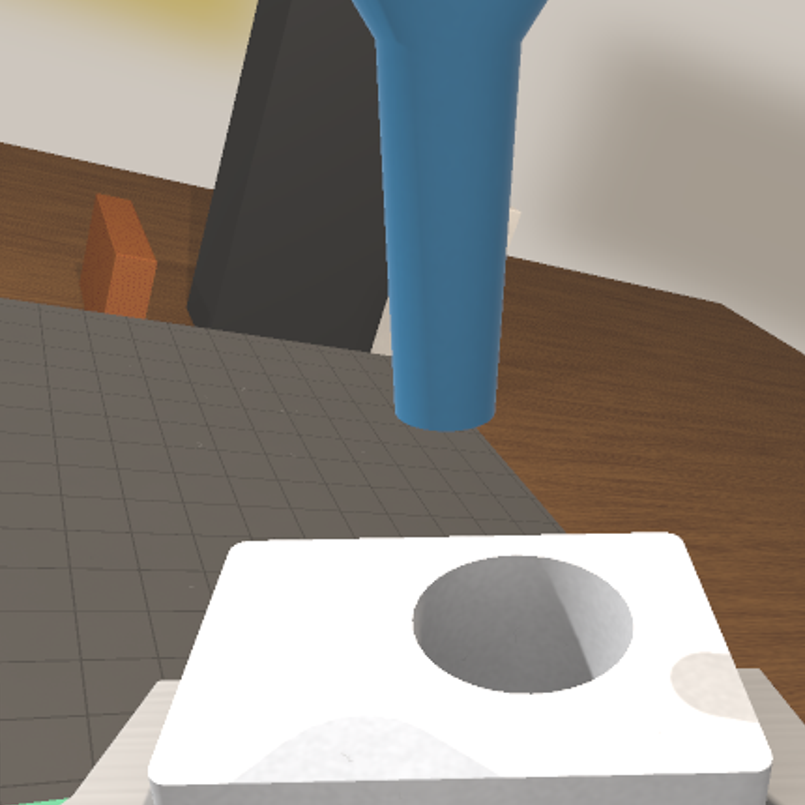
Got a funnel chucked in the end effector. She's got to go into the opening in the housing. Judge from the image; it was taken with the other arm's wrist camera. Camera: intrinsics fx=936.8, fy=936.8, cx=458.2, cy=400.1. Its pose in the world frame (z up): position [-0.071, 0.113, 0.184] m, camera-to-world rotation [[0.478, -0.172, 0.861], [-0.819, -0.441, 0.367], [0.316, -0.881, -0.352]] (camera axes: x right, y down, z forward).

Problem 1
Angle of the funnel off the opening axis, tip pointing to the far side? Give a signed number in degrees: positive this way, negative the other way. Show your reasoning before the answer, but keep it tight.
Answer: If it were straight, the funnel would be seen about 65° from end-on
It's seen about 66° from end-on
Its back end leans 66 - 65 = 1° to the far side, so its tip points to the near side
So: -1
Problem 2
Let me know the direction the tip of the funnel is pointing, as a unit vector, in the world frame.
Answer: [0.17, -0.25, -0.95]
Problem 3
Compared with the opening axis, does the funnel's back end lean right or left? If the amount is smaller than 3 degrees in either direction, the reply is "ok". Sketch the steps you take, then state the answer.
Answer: Tip at (444, 410)
20 mm back along its center line: (447, 136)
If it were straight, that would be at (438, 137)
The difference has a component of 9.0 px right
At about 14.97 px/mm, that's 9.0 / 14.97 = 0.6 mm
Its back end leans asin(0.6 / 20) = 2° that way, so its tip points left
So: ok
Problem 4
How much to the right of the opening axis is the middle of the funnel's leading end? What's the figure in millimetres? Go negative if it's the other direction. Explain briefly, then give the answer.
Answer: Tip at (444, 410), opening at (522, 617)
Gap along the axis ≈ 21.8 mm
Pushed straight in, it lands at (450, 643)
Its miss has a component of 71.7 px left
Scale that way ≈ 11.55 px/mm
Offset = 71.7 / 11.55 = 6.2 mm
So: -6.2
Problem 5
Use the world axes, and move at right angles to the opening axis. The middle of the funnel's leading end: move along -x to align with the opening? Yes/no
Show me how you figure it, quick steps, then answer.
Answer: Move right ≈ 6.2 mm, along [0.45, -0.83, 0.33]
Move to the far side ≈ 3.5 mm, along [0.87, 0.50, 0.05]
x: 6.2 × 0.45 + 3.5 × 0.87 = 5.8 mm
So: no
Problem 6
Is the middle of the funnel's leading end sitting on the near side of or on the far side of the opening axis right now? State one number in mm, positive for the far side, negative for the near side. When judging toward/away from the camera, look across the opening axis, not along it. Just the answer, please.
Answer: -3.5
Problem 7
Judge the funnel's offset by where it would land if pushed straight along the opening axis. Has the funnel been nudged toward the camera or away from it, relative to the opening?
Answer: Toward it
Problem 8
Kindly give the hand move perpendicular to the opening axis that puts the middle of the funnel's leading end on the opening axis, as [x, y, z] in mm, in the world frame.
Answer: [5.9, -3.4, 2.2]
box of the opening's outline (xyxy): [412, 555, 633, 693]
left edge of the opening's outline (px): (412, 617)
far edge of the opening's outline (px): (518, 555)
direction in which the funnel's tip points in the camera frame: [-0.01, 0.92, 0.39]
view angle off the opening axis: 53 degrees
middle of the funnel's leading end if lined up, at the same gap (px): (525, 390)
